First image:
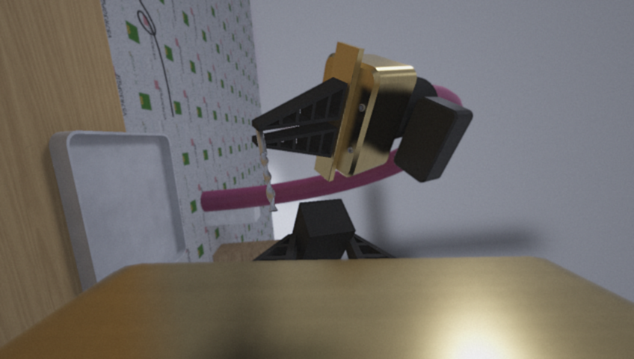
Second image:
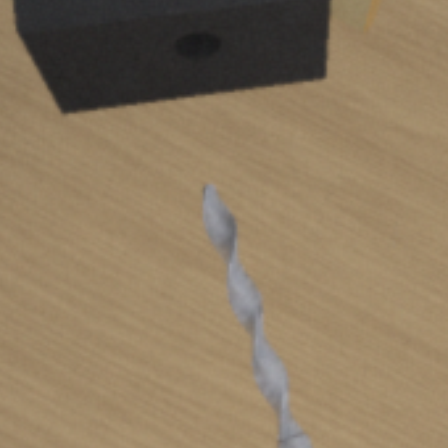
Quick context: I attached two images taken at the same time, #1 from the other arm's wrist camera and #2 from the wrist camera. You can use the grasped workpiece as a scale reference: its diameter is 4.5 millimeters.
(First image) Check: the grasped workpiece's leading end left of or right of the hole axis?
left
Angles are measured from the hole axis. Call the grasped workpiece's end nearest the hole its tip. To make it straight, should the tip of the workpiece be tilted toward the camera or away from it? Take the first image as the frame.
The tip should be tilted 9° toward the camera.
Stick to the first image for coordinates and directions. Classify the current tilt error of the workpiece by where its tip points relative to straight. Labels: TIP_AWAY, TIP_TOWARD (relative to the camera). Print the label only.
TIP_AWAY
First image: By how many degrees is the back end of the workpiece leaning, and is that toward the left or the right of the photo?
3°, toward the right.
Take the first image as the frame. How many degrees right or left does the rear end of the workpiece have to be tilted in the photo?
3° left.
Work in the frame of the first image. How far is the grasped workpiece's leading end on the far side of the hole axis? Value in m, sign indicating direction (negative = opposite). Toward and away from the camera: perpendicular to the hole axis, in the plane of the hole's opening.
-0.0044
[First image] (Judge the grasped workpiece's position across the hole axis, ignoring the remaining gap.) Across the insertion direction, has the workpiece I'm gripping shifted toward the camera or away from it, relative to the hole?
It has shifted toward the camera.
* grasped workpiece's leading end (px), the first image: [273, 211]
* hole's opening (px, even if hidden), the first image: [318, 220]
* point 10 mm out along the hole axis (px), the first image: [313, 205]
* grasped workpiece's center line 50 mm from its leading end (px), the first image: [260, 139]
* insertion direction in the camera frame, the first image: [0.28, 0.70, -0.65]
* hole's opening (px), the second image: [197, 46]
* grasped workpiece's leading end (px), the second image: [209, 190]
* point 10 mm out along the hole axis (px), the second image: [208, 119]
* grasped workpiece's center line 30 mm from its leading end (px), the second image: [274, 385]
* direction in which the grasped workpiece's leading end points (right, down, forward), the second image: [-0.32, -0.93, 0.19]
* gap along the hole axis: 0.0105 m
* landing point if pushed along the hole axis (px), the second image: [199, 123]
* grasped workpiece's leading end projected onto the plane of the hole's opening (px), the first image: [277, 228]
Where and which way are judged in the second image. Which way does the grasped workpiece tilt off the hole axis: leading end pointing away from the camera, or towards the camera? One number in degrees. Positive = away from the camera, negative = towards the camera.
0
